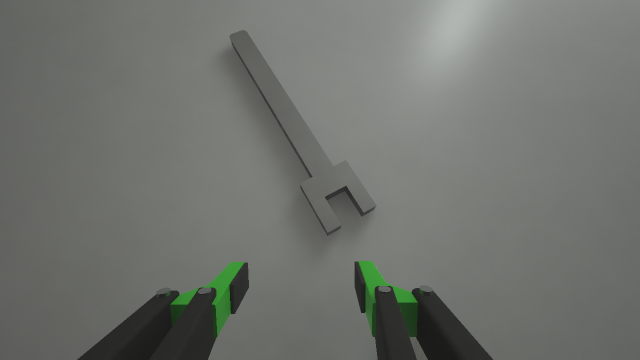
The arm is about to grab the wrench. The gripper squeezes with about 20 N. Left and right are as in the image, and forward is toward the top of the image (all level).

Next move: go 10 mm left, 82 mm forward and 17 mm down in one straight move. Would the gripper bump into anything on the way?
No
